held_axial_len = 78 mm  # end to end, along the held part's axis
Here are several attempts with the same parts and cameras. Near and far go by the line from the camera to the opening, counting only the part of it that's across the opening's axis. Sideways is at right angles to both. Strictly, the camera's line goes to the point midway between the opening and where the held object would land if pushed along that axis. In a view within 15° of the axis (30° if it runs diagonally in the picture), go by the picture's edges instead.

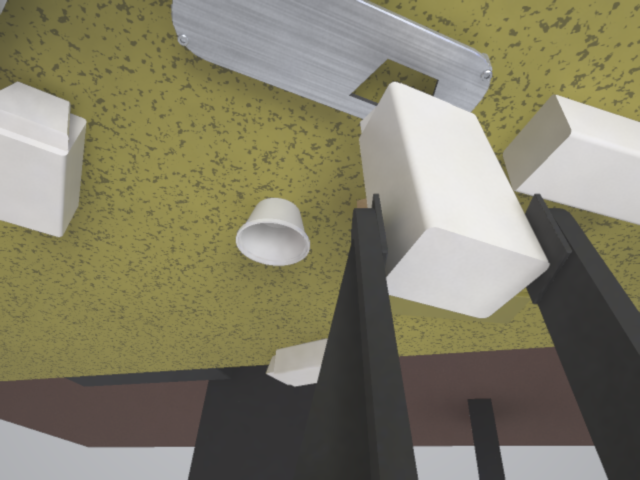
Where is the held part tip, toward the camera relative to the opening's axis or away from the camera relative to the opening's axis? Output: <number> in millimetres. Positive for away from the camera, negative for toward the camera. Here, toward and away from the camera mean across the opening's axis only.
2
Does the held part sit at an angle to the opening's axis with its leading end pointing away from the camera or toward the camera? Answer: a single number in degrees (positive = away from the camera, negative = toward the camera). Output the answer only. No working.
6
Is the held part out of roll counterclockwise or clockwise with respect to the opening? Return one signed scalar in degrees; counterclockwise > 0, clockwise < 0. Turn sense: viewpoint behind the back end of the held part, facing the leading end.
-1
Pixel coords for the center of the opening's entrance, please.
(400, 90)
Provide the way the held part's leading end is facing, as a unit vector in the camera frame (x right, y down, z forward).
[0.00, -0.72, 0.69]

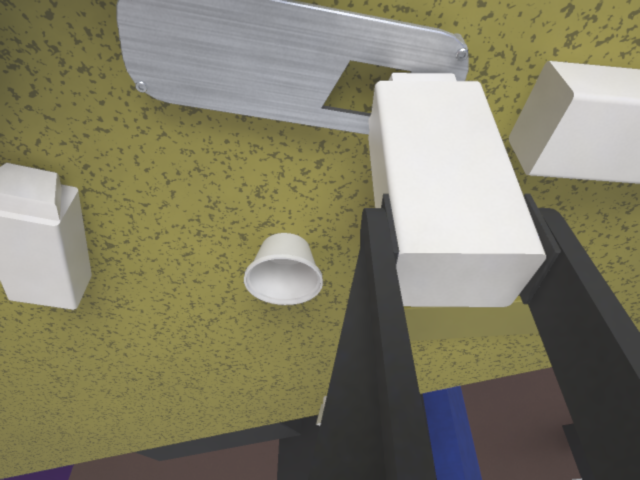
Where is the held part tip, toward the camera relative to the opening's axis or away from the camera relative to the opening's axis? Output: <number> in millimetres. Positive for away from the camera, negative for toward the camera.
6
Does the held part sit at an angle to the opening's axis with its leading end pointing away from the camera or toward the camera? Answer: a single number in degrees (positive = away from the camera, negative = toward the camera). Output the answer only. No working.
-5
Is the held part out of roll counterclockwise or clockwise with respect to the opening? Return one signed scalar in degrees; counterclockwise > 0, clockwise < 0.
10
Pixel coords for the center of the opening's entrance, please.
(373, 91)
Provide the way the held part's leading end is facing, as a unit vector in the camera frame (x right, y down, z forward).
[0.01, -0.80, 0.60]

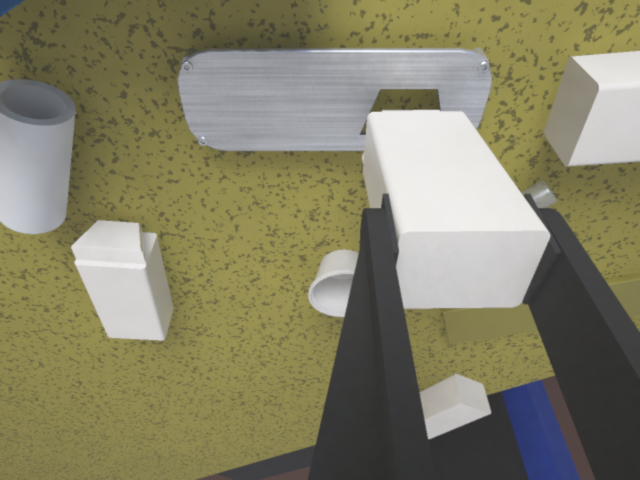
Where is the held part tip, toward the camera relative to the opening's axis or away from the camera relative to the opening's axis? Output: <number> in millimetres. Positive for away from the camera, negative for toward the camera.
3
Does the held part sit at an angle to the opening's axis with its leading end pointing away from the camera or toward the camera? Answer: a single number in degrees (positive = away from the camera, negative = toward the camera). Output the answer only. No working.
6
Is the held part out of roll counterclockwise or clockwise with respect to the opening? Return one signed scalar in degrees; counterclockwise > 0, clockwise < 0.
0
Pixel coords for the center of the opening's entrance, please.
(405, 113)
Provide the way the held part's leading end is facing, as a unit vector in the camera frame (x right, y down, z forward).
[-0.01, -0.63, 0.78]

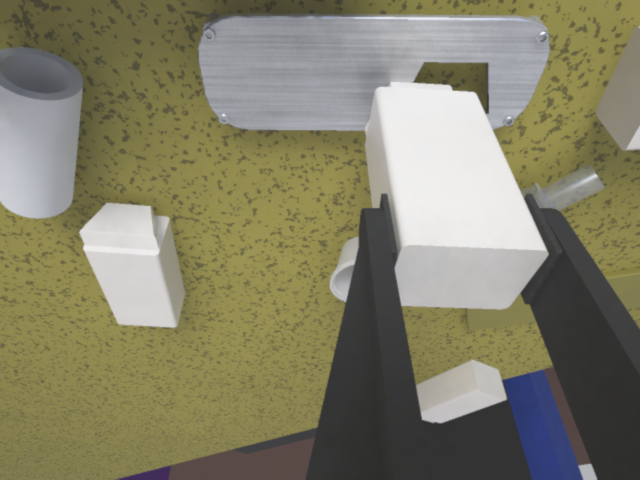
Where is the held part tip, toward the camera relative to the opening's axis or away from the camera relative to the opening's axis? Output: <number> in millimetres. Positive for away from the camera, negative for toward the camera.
1
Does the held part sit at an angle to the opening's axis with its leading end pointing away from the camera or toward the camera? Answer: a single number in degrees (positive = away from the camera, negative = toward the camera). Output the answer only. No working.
0
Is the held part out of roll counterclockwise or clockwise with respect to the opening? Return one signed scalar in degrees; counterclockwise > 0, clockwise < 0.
-3
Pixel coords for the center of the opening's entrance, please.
(449, 89)
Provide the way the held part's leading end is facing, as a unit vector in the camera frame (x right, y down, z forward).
[0.00, -0.76, 0.65]

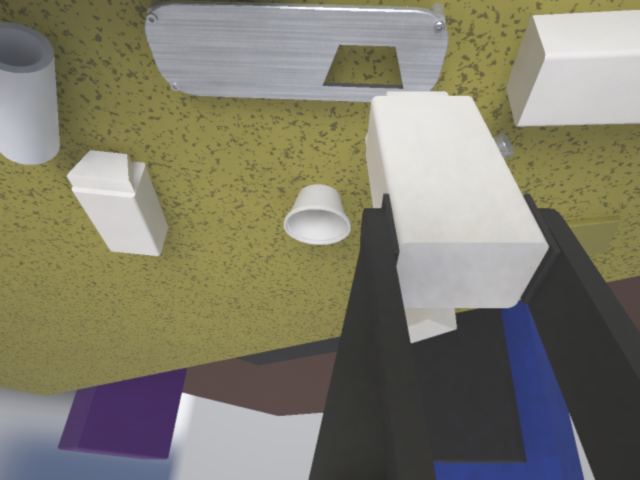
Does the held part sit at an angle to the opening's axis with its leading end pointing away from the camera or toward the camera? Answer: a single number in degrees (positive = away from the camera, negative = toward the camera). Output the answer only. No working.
12
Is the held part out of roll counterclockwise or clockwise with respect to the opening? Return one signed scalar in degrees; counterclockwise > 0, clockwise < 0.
0
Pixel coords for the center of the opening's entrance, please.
(364, 67)
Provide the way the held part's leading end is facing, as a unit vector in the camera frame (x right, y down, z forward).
[0.00, -0.72, 0.69]

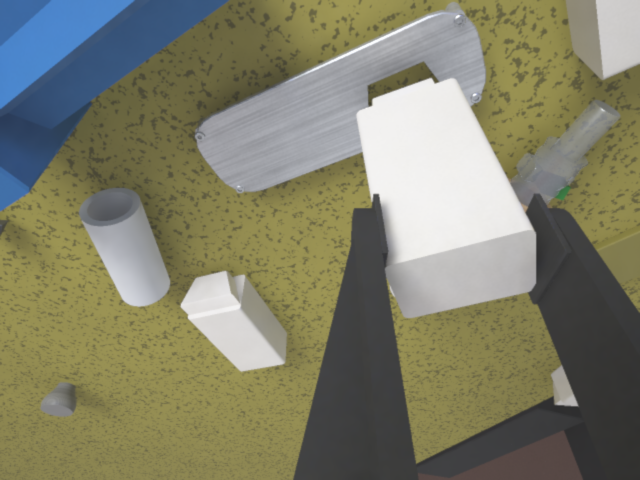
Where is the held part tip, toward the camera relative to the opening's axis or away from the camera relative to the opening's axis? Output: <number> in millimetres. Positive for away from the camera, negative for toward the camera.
0
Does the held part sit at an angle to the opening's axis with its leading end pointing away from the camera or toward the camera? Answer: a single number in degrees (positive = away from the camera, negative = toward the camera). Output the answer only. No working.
-2
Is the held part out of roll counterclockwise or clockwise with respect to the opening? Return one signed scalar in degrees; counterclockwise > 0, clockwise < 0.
-4
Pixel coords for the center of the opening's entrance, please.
(402, 96)
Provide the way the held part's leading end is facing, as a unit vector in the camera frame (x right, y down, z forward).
[-0.03, -0.74, 0.67]

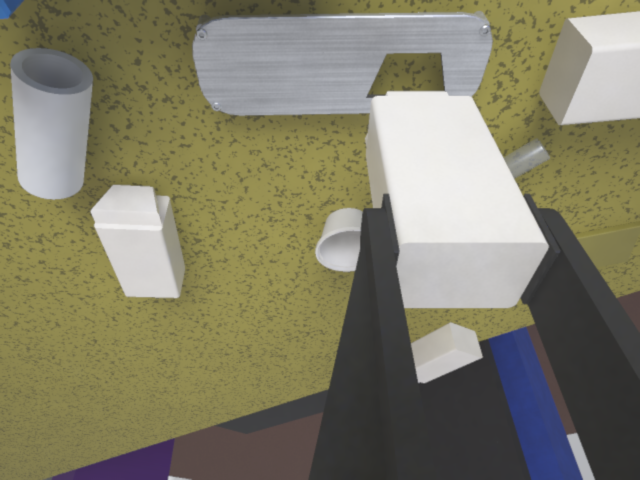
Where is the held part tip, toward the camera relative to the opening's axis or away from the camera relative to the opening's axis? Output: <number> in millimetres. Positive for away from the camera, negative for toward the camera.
-2
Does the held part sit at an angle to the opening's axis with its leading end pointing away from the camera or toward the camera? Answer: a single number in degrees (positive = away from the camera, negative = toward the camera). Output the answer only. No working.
5
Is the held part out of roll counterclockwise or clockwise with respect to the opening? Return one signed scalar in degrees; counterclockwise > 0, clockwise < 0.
0
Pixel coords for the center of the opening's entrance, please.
(409, 76)
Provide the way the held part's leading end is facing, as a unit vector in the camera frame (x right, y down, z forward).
[0.00, -0.72, 0.69]

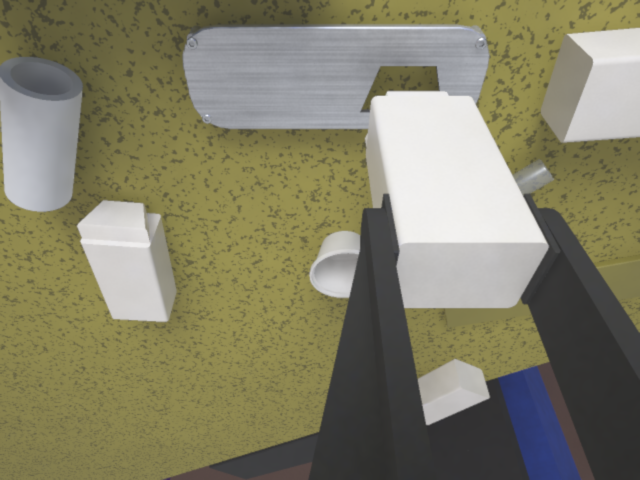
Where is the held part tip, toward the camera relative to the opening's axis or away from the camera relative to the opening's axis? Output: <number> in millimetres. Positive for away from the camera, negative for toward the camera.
0
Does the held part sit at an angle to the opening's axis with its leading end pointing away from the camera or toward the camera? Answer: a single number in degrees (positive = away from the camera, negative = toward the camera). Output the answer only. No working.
0
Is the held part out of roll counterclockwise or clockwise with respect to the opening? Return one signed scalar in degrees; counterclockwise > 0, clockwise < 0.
0
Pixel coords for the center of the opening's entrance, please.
(404, 90)
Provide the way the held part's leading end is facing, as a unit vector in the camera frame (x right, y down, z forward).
[0.00, -0.72, 0.69]
